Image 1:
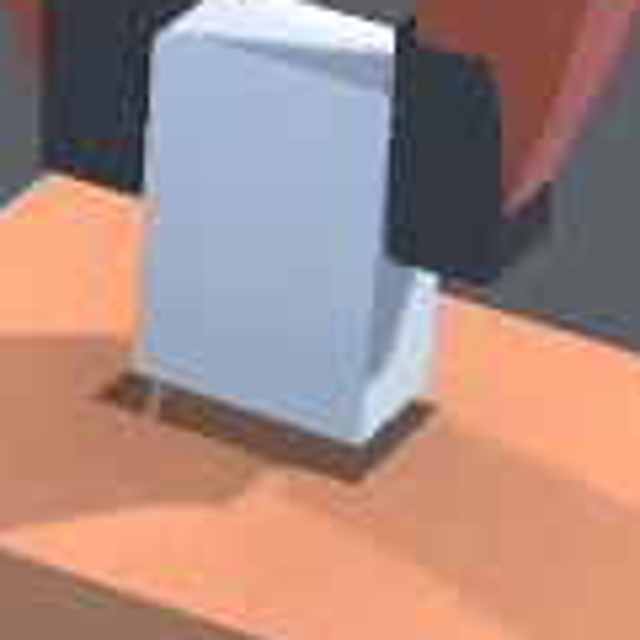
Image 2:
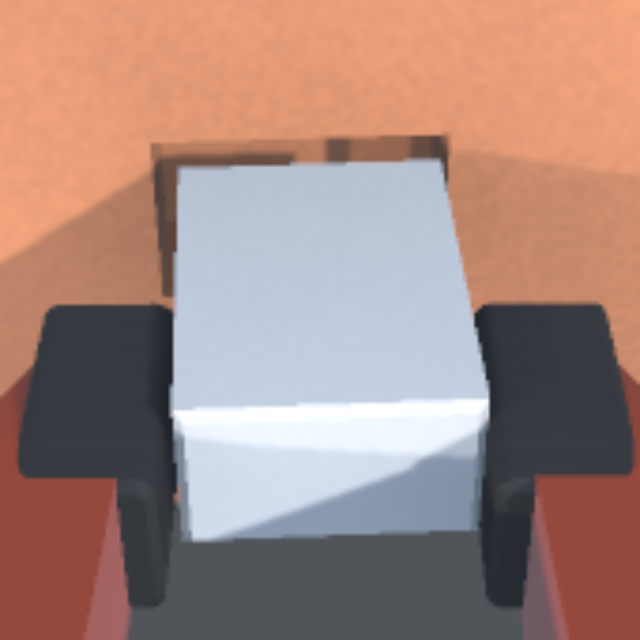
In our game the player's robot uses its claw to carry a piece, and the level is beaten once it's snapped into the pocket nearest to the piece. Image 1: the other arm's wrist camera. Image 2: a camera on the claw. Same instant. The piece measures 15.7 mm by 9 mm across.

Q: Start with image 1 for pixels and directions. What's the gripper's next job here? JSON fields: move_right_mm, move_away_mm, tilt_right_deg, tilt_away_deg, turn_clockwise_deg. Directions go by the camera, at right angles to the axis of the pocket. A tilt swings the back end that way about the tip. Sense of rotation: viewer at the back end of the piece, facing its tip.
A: {"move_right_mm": -0.6, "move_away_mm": -0.2, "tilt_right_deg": 0, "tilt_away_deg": 0, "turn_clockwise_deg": 0}
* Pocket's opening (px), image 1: (265, 403)
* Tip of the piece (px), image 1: (277, 384)
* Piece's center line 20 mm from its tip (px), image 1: (302, 94)
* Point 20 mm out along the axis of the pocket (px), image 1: (289, 112)
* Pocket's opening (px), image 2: (301, 219)
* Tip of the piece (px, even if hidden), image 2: (309, 222)
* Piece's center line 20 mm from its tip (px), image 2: (327, 431)
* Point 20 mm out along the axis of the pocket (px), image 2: (315, 422)
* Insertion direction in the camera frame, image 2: [-0.04, -0.65, 0.76]
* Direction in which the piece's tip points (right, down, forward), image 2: [-0.04, -0.66, 0.75]
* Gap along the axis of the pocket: 1.2 mm
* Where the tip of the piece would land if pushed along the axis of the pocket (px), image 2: (309, 212)
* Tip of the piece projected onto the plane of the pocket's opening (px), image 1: (276, 402)
